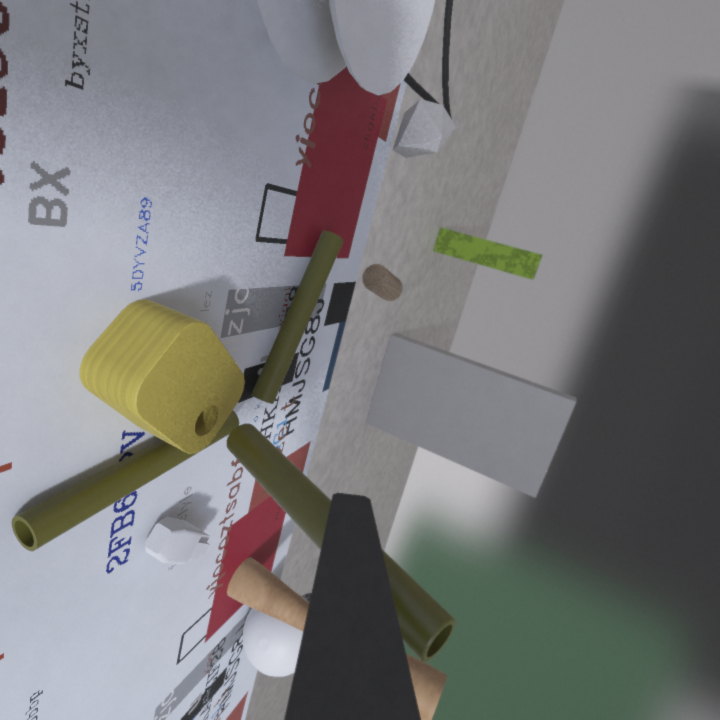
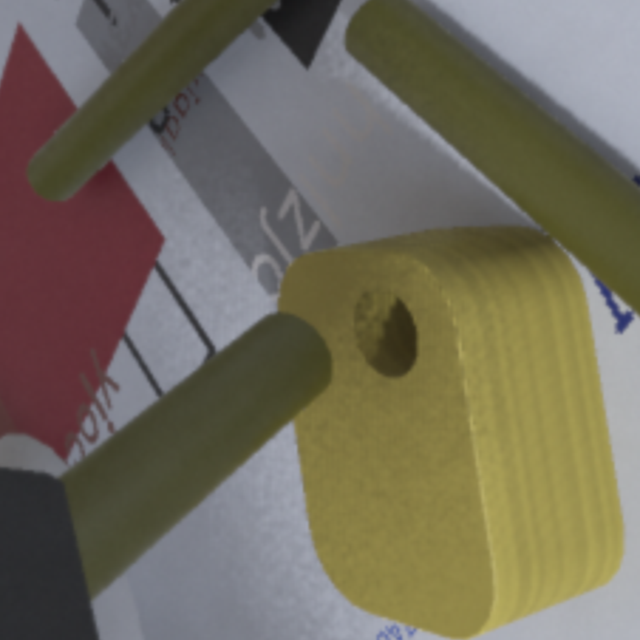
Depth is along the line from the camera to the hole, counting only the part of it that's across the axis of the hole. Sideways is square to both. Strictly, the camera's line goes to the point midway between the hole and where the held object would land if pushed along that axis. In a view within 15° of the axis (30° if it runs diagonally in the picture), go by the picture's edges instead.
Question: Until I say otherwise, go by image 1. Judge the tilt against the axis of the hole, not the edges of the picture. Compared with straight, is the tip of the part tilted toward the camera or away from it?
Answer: The tip is tilted 17° away from the camera.
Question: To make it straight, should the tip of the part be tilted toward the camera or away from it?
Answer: The tip should be tilted 17° toward the camera.
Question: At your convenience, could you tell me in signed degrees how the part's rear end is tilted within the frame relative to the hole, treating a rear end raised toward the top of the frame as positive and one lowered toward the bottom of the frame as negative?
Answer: -13°
